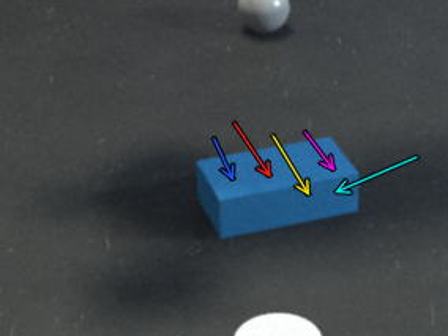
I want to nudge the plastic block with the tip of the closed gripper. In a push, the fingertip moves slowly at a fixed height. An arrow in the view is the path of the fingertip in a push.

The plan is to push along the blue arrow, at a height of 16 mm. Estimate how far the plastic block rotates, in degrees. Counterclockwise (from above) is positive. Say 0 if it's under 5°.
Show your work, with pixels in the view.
The push goes from (213, 138) to (232, 178).
In the view, it goes mostly down.
The center of mass is at (277, 186). Projected to the push's height, it's at (277, 177).
The push's line passes left of the center of mass.
Pushing down, left of the center of mass, turns it counterclockwise.
Answer: 21
